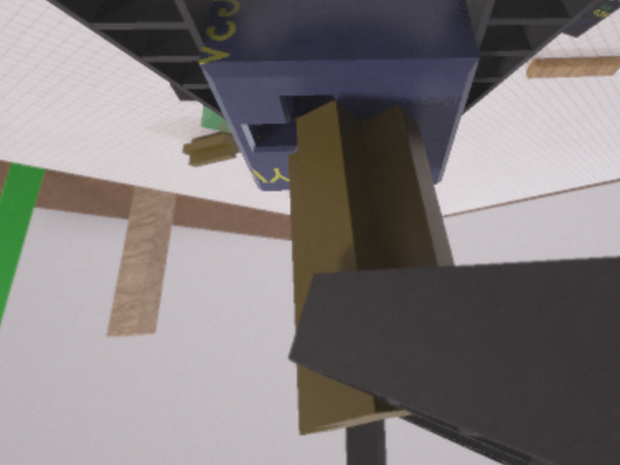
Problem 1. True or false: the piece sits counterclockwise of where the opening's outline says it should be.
True.
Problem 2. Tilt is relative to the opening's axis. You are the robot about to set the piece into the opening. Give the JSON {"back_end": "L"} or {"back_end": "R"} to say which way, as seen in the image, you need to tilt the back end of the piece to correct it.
{"back_end": "L"}
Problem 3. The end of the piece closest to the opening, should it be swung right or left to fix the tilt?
It should be swung right.
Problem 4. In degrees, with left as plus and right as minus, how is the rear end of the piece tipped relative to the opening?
-5.9°
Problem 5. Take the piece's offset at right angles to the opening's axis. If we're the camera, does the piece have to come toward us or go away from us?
away from us
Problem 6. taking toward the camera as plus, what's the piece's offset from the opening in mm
+2.1 mm
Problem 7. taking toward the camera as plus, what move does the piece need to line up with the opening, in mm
-2.1 mm
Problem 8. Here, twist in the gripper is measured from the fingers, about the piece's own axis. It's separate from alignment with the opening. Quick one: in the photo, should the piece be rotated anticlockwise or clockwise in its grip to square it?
It should be rotated clockwise in its grip.
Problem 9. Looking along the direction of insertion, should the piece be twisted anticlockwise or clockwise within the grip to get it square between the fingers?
clockwise
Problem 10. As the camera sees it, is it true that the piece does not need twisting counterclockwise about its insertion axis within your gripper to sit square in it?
Yes
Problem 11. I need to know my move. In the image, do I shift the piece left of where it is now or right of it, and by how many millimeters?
Left of it, 9.0 mm
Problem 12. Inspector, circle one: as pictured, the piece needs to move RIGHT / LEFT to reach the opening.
Left
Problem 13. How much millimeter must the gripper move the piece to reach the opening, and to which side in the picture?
9.0 mm to the left
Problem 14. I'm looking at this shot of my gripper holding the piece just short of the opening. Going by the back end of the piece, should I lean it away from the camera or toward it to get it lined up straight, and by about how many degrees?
Away from the camera, 2.2°
